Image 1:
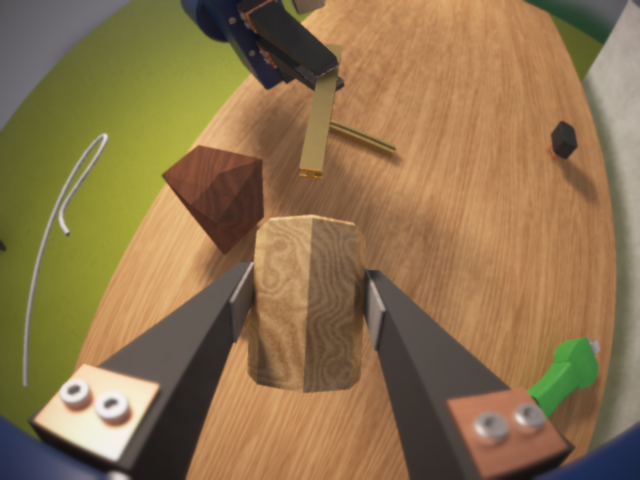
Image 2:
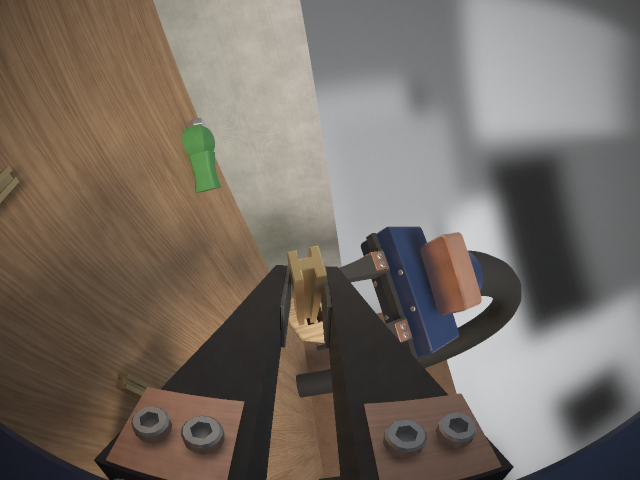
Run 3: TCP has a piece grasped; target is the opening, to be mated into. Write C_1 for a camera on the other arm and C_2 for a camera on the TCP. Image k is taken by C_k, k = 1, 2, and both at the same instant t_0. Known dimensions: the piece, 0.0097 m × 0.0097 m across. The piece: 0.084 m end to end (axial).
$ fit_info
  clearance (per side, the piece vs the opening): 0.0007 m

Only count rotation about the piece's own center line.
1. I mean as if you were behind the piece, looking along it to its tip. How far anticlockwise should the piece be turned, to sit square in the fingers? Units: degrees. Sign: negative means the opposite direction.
-15
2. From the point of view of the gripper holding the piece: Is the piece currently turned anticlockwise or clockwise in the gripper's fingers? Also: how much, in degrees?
anticlockwise, 15°
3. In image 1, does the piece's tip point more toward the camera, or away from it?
toward
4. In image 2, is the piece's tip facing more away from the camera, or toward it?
away
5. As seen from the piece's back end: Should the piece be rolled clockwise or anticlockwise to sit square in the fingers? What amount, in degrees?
clockwise, 15°
